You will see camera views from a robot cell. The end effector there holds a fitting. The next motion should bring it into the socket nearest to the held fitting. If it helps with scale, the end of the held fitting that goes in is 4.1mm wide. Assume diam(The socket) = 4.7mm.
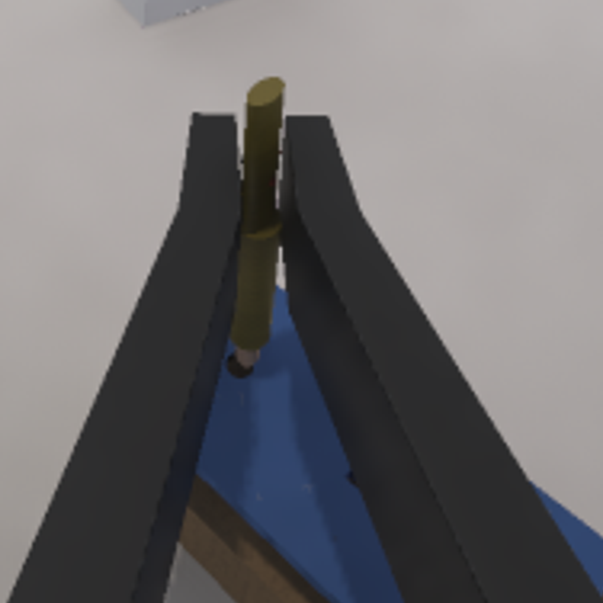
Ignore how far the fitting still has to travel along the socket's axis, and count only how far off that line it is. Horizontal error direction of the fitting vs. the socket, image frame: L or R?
R
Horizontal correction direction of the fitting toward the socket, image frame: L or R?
L
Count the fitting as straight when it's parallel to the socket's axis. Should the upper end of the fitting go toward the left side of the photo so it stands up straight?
No
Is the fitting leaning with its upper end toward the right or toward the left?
Its upper end is leaning toward the left.
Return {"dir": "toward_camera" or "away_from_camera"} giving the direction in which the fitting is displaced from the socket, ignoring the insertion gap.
{"dir": "away_from_camera"}
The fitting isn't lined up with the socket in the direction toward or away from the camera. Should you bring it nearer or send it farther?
Nearer
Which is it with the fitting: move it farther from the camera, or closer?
Move it closer to the camera, 1.0 mm.
